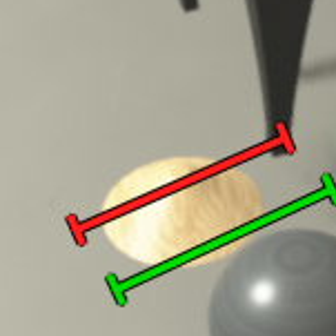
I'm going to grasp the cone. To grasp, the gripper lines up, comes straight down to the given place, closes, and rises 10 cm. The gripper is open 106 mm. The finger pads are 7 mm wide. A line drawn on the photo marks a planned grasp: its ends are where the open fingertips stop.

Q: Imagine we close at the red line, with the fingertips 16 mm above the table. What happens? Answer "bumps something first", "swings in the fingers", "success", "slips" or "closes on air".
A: slips
